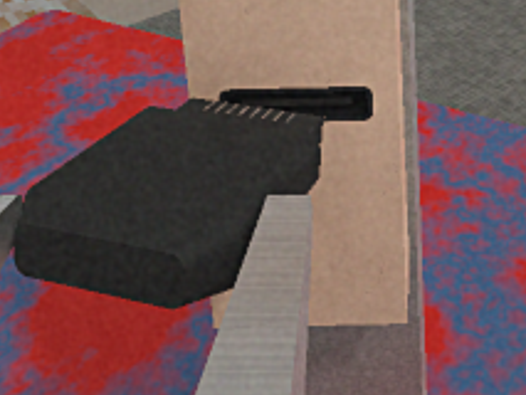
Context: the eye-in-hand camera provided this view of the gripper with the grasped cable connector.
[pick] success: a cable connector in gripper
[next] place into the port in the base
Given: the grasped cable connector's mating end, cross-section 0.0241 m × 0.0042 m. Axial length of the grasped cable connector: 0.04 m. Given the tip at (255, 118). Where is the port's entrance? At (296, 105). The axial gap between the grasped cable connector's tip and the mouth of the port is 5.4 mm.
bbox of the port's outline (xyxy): [223, 90, 368, 119]
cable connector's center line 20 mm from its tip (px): (189, 179)
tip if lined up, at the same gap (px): (291, 124)
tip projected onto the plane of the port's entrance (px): (262, 99)
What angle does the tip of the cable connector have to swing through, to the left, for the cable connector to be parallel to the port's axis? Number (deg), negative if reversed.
17
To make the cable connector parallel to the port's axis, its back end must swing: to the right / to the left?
right
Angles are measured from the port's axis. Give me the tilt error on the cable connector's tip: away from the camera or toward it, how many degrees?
Away from the camera, 5°
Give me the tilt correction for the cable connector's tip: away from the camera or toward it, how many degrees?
Toward the camera, 5°
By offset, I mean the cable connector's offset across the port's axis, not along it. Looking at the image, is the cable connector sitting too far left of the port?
Yes
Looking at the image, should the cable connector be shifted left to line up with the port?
No
